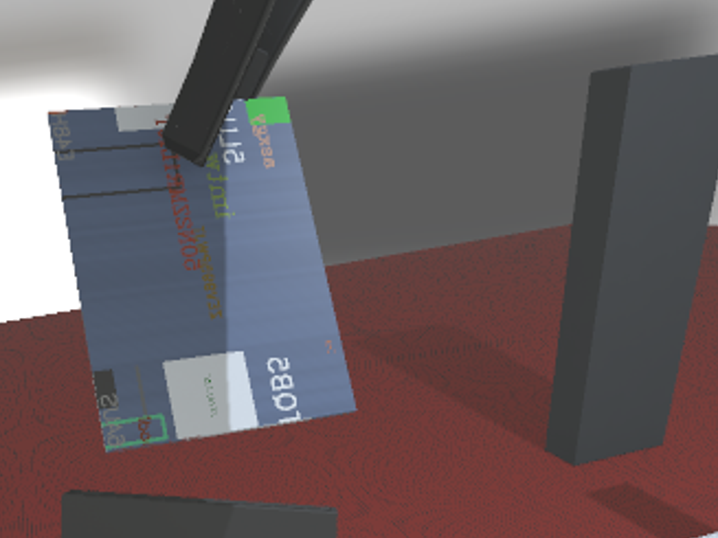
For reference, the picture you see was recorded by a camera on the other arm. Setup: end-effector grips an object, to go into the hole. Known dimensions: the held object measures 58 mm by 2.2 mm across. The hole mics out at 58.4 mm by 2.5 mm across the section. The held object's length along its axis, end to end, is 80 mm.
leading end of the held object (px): (235, 431)
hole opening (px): (196, 500)
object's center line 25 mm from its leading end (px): (213, 325)
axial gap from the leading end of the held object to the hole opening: 15.5 mm
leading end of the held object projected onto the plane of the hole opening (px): (232, 500)
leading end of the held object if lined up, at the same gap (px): (198, 430)

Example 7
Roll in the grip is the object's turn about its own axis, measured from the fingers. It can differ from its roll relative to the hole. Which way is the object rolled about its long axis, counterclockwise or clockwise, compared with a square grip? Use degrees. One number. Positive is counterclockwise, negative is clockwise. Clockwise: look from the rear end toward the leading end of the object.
27

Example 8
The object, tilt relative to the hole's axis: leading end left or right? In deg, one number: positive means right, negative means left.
13

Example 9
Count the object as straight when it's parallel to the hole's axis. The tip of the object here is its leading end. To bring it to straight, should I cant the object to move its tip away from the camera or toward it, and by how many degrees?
Tip away from the camera, 13°

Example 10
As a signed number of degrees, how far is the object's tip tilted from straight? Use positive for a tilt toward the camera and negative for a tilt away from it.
+13°

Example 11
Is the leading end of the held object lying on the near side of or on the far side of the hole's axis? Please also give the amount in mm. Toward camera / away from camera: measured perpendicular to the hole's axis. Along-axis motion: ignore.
Unclear from this view: somewhere between 1.0 mm to the near side and 11.0 mm to the far side. I'd look again from closer, or from another side.

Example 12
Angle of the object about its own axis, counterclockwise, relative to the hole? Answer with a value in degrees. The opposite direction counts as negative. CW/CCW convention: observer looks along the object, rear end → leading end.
22
